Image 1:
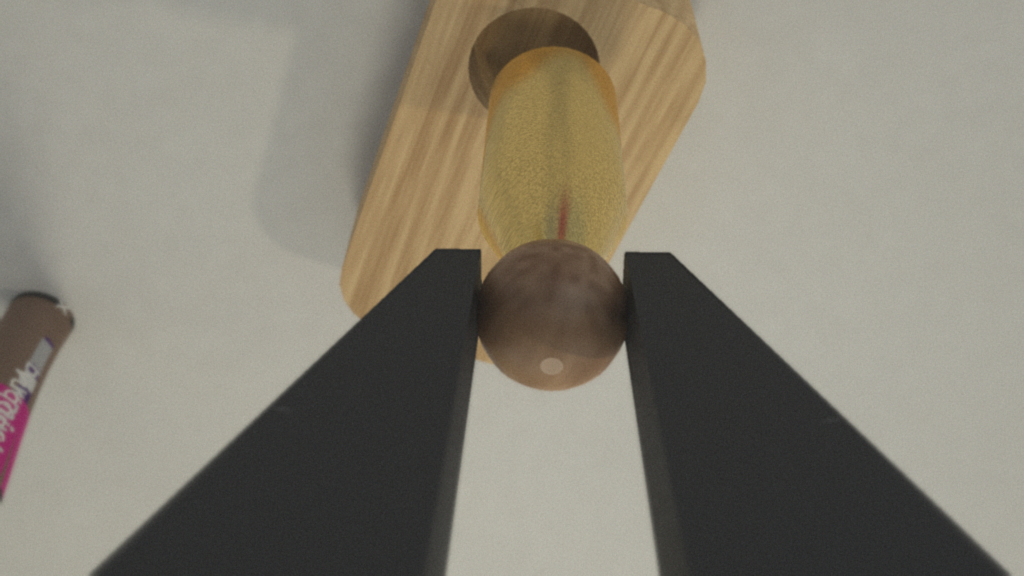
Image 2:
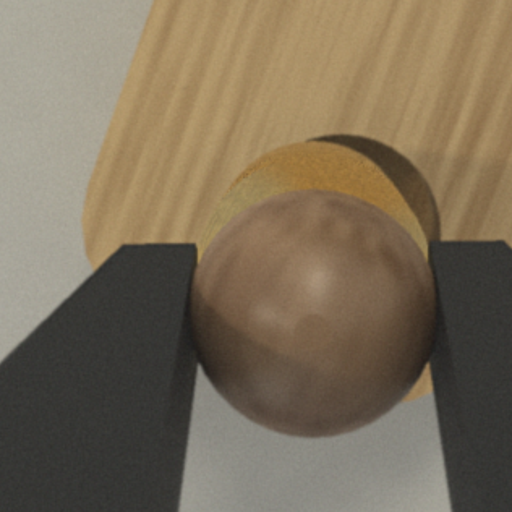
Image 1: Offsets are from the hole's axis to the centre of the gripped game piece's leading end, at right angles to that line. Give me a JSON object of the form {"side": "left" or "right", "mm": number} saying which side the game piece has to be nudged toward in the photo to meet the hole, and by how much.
{"side": "left", "mm": 3.1}
